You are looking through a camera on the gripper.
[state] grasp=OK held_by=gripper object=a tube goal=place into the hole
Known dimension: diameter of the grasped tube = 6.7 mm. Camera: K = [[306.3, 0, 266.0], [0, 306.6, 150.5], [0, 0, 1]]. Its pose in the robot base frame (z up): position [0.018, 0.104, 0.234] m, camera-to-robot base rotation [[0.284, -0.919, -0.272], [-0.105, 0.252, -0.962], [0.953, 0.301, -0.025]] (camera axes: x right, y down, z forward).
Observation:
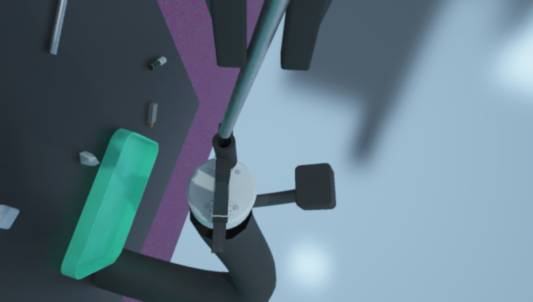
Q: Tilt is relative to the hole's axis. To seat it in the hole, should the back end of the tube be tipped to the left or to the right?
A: left
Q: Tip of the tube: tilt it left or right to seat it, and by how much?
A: Right by 13°
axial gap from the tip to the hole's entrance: 15.6 mm
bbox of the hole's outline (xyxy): [216, 134, 231, 148]
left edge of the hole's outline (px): x=216, y=142
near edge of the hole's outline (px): x=225, y=148
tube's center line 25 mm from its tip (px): x=233, y=111
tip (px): x=224, y=132
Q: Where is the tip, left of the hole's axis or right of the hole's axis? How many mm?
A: 1.4 mm right
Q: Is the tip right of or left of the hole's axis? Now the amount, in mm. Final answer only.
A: 1.4 mm right
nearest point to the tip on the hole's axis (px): x=221, y=129
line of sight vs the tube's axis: 25 degrees
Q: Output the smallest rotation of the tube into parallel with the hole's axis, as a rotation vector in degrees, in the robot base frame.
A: [-10, 8, 3]
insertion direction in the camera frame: [-0.05, 0.37, 0.93]
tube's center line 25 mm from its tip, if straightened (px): x=220, y=110
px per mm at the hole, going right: 1.7
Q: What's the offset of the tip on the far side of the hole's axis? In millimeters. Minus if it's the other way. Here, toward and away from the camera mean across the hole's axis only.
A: -2.1
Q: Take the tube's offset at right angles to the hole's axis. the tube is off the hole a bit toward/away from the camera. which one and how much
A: toward, 2.1 mm
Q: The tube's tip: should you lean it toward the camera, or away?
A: toward
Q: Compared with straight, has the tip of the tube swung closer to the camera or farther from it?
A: farther
